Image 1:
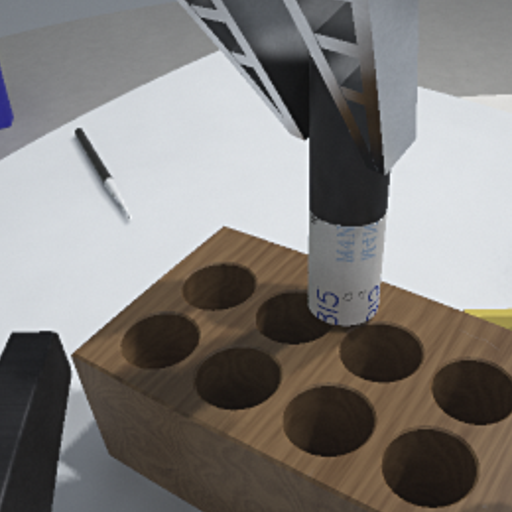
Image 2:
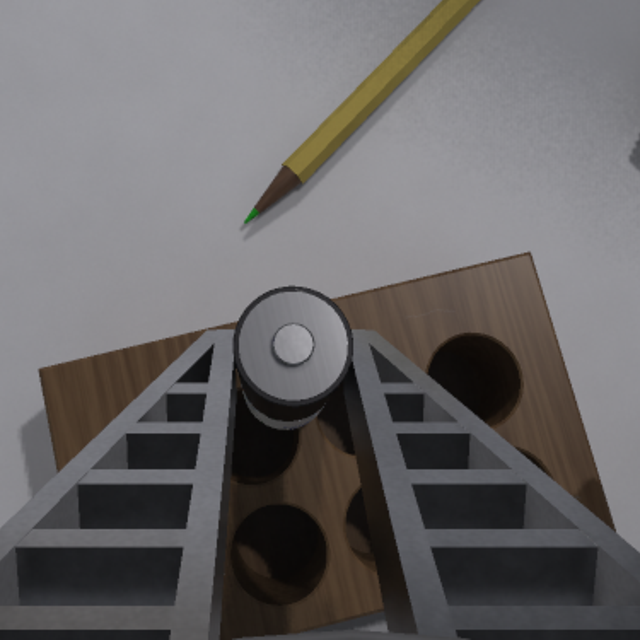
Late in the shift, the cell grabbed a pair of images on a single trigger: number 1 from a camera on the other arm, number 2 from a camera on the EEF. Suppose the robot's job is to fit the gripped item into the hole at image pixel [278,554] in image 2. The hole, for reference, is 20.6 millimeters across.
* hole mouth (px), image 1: (237, 375)
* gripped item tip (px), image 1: (343, 303)
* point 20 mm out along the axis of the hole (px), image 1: (228, 312)
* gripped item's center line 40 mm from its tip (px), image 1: (350, 165)
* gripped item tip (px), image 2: (285, 386)
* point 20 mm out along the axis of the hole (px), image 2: (280, 567)
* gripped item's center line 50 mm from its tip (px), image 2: (290, 357)
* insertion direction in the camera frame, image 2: [0.00, 0.22, 0.98]
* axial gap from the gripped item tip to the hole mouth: 2 mm
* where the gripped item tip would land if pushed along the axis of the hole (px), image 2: (285, 387)
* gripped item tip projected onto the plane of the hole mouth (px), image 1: (343, 309)

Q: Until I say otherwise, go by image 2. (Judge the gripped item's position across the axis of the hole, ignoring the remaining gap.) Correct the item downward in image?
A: Yes

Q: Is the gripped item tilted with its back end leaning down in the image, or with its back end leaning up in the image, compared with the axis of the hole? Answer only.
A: up

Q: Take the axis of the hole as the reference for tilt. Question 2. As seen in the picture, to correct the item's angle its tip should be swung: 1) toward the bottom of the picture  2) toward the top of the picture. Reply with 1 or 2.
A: 2

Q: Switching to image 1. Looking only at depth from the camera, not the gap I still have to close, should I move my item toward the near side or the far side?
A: Toward the near side.

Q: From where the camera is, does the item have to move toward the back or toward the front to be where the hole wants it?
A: front
